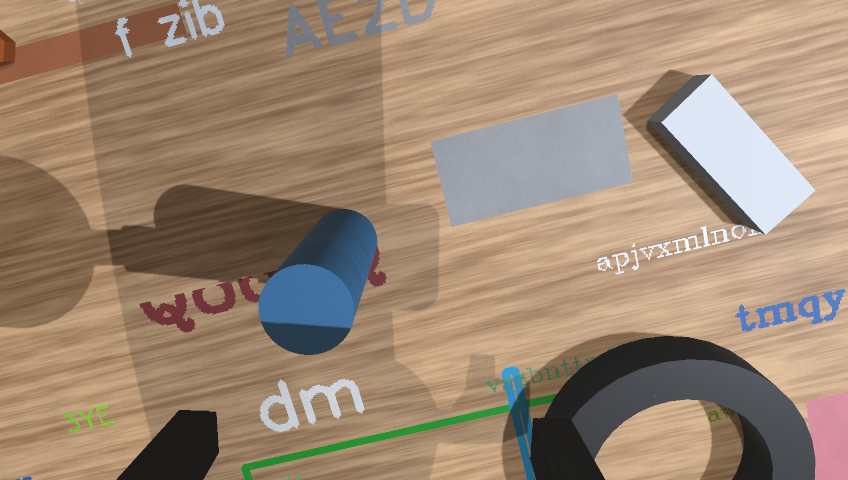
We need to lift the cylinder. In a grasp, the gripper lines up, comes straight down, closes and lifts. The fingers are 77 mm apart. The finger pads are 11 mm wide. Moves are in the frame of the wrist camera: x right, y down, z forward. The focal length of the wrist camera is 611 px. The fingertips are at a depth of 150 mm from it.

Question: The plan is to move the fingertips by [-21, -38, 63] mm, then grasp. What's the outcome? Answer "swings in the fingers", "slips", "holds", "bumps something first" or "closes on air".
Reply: holds
